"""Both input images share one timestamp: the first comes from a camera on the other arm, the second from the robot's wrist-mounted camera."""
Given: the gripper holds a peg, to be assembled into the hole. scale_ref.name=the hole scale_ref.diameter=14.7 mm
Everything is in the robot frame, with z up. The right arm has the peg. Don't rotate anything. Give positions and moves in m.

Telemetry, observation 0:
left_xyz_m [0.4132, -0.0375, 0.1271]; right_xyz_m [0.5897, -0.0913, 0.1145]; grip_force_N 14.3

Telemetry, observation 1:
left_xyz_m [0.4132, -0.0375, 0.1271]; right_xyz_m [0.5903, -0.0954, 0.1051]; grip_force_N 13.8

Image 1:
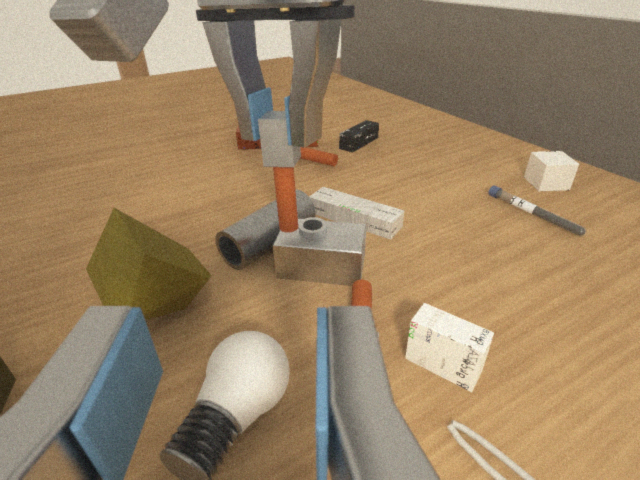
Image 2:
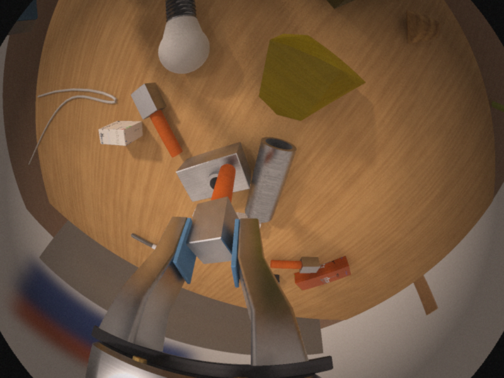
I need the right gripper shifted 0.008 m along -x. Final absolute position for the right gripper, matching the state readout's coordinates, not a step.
[0.5823, -0.0954, 0.1051]
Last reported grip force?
13.8 N
